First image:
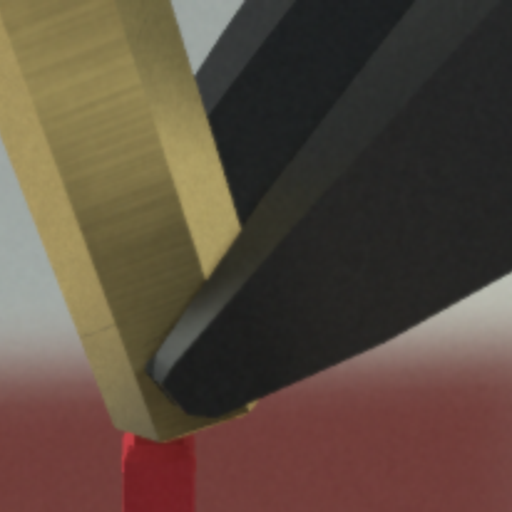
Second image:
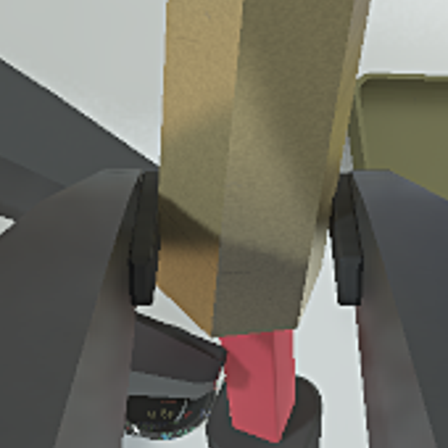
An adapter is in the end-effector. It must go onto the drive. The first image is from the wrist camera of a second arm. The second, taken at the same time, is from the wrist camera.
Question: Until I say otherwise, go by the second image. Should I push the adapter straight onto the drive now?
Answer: No. Swing the adapter's back end 8.0° left and 17.4° closer to the camera, pivoting on its leading end. Turn it 2.5° clockwise, as seen from its back end. Shift the adapter 1.3 mm right and 3.2 mm farther from the camera. Then guide it straight on.
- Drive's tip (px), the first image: [159, 436]
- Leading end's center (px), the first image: [199, 402]
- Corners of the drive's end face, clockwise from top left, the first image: [129, 425], [188, 425], [189, 447], [128, 447]
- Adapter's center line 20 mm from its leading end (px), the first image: [120, 174]
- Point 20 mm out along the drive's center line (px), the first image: [159, 200]
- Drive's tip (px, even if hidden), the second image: [251, 257]
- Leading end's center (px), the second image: [239, 277]
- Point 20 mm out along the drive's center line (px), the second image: [243, 155]
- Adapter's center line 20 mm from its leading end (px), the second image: [258, 112]
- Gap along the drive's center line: 3.1 mm
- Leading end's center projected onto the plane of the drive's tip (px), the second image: [240, 290]
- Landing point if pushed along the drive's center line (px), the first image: [198, 435]
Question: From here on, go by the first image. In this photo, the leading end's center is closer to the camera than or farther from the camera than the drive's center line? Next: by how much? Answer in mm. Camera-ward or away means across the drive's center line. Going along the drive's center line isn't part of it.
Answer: 0.3 mm farther
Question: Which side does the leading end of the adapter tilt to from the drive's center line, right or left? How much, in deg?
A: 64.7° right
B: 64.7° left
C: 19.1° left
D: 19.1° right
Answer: D
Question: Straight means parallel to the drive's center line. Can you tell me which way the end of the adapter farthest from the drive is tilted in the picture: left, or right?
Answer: Left
